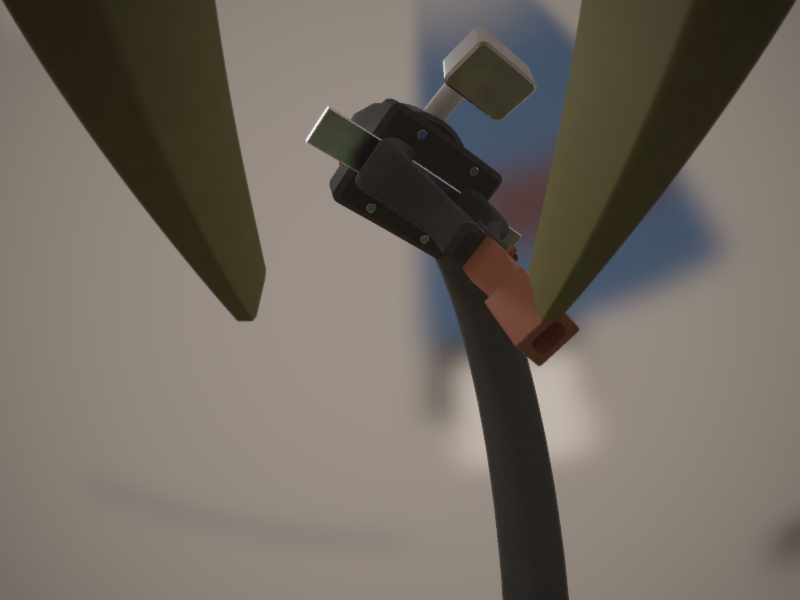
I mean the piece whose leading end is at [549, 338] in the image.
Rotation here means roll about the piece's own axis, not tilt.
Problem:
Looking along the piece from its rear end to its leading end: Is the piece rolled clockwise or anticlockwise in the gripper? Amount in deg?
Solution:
Anticlockwise, 9 degrees

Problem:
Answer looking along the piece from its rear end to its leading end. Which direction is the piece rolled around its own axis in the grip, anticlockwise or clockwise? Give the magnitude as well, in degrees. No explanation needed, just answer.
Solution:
Anticlockwise, 9 degrees

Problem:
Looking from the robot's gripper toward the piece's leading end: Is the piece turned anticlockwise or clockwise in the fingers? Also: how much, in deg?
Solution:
Anticlockwise, 9 degrees

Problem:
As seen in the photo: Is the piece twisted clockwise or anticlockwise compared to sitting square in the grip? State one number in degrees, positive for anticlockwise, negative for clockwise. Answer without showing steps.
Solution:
-9
